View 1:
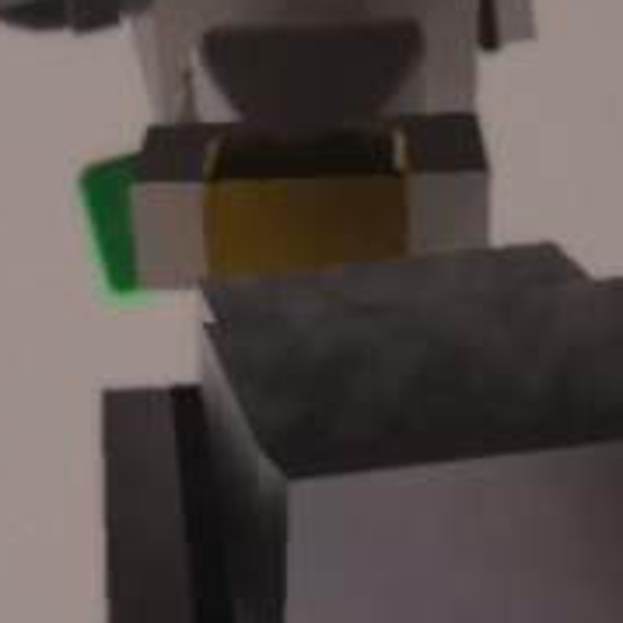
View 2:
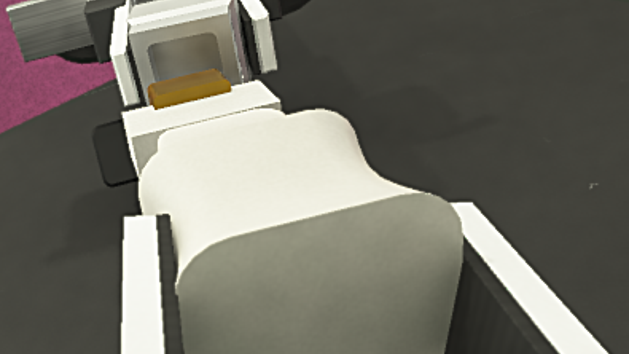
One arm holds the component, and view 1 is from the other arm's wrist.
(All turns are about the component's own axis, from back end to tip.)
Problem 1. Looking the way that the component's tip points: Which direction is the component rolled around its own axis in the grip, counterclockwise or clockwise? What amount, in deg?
8° counterclockwise

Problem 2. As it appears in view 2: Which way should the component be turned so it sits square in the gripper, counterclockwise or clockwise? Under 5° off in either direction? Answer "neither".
clockwise
